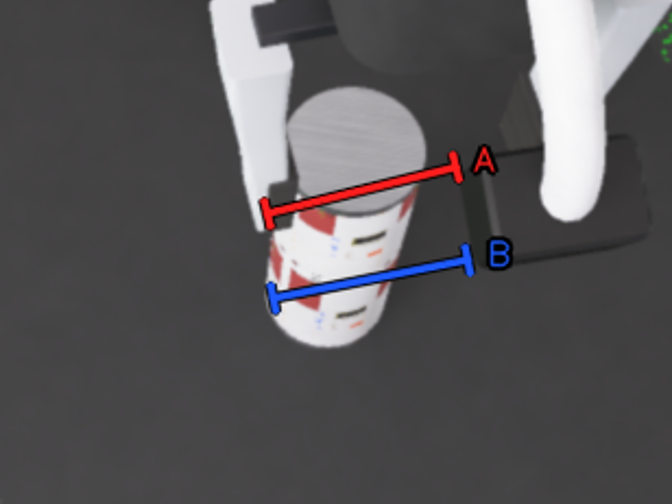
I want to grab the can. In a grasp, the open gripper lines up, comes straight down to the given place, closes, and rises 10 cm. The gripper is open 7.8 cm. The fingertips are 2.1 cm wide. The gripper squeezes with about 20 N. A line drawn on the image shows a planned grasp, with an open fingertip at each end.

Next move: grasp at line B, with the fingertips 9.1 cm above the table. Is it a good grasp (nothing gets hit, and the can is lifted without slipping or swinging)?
No
